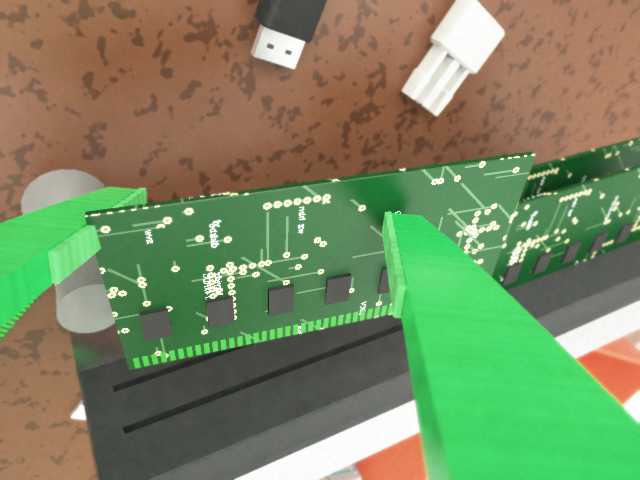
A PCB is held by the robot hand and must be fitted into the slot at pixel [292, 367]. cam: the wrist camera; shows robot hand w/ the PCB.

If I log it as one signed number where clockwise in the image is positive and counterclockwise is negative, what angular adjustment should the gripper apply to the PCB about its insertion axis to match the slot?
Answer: -9°

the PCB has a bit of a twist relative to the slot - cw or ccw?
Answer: cw

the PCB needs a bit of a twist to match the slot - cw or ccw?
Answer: ccw

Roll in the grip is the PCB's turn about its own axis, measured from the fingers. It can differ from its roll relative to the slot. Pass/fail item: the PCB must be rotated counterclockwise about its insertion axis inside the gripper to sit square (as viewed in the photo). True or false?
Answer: False

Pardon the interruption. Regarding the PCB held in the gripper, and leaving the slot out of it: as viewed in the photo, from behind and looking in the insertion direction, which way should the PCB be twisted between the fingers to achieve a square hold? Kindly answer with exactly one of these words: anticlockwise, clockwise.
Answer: clockwise

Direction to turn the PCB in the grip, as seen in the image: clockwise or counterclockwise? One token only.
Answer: clockwise

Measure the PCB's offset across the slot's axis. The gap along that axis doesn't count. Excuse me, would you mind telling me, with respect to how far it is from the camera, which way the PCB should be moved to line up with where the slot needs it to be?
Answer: Farther from the camera

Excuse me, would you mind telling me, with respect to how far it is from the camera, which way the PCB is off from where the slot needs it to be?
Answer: Too near the camera

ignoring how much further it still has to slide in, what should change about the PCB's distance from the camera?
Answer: make it farther

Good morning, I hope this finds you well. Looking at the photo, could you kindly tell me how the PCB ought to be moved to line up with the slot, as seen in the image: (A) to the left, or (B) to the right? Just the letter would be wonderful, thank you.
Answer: A
